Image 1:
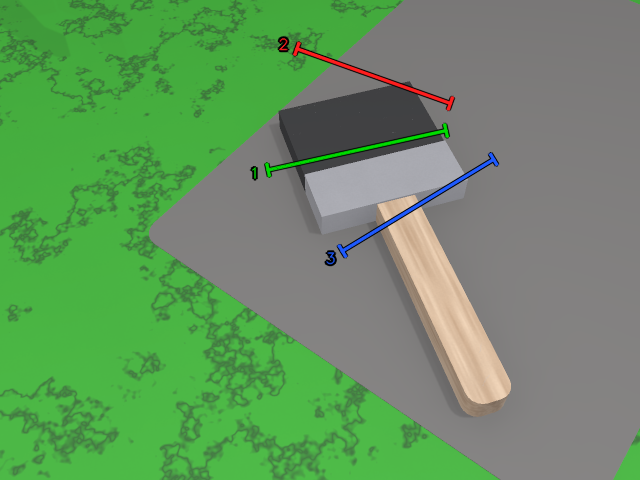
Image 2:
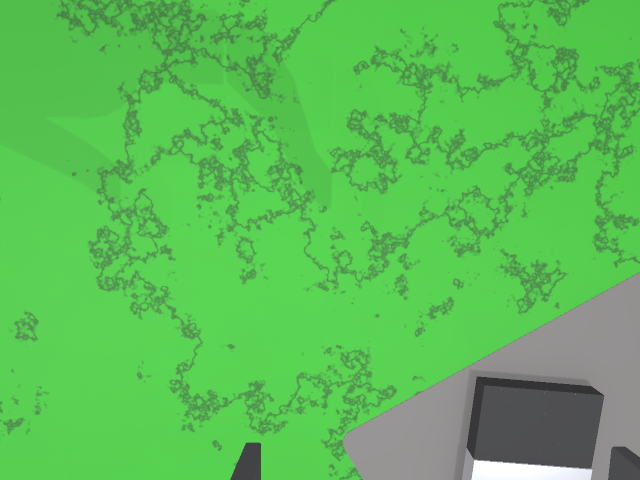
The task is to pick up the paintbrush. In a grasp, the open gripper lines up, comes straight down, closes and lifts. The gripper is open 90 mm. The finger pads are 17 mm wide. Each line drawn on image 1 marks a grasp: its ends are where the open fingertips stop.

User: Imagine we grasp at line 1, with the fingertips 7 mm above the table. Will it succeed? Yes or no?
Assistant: Yes
